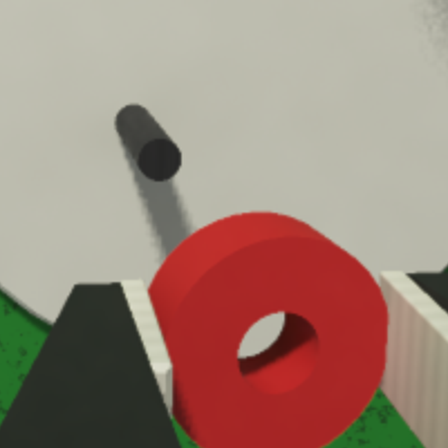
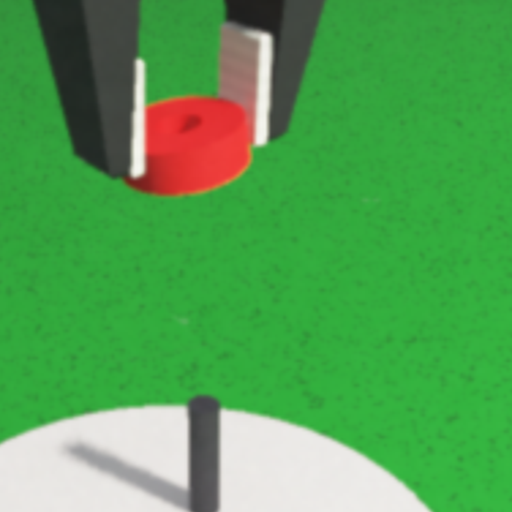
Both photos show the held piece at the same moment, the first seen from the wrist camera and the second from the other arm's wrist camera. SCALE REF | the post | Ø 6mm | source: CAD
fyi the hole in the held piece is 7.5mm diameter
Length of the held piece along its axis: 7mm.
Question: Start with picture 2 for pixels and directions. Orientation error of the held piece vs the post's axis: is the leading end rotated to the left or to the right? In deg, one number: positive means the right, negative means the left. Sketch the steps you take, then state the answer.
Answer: Leading end at [185, 165]
10 mm back along its center line: [177, 107]
If it were straight, that would be at [183, 105]
The difference has a component of 6.8 px to the left
At about 6.4 px/mm, that's 6.8 / 6.4 = 1.1 mm
Its rear end leans asin(1.1 / 10) = 6° that way, so its leading end points to the right
Final answer: 6
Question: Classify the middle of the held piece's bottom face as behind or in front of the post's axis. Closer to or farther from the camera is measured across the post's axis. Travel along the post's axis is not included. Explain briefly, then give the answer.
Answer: Picture 2: leading end at [185, 165], post at [203, 403]
Picture 1: leading end at [247, 319], post at [160, 160]
Let g be the gap along the axis, d the offset away from picture 2's camera, and s the offset to the right in picture 2
s ≈ -2.6 mm
In picture 2 it looks 38.6 mm out along the axis: 0.83 g + 0.56 d = 38.6
In picture 1 it looks -2.0 mm across the axis (right is positive): -0.93 d - 0.36 s = -2.0
Solving: g = 44.4 mm, d = 3.2 mm
Final answer: Behind
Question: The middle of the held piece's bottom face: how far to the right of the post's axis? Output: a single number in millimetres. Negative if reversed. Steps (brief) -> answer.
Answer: Leading end at [185, 165], post at [203, 403]
Gap along the axis ≈ 44.6 mm
Pushed straight on, it lands at [189, 394]
Its miss has a component of 14.2 px to the left
Scale that way ≈ 5.49 px/mm
Offset = 14.2 / 5.49 = 2.6 mm
Final answer: -2.6
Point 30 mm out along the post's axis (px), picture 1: [209, 228]
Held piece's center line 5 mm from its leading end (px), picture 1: [268, 342]
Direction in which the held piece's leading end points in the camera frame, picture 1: [-0.23, -0.20, 0.95]
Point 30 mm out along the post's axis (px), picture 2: [202, 255]
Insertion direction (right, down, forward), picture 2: [0.07, 0.84, 0.54]
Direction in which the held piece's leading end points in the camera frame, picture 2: [0.18, 0.80, 0.58]
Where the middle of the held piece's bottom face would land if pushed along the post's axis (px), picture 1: [162, 188]
